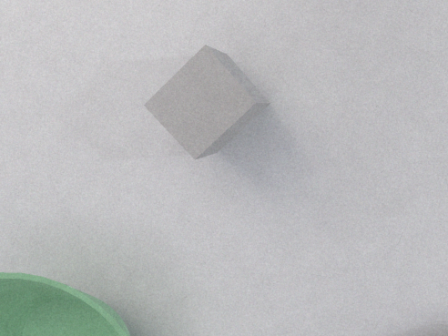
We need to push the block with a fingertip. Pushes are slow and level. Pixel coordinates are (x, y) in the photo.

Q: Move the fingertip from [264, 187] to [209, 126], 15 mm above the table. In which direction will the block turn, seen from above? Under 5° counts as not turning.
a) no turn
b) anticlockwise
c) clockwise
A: c
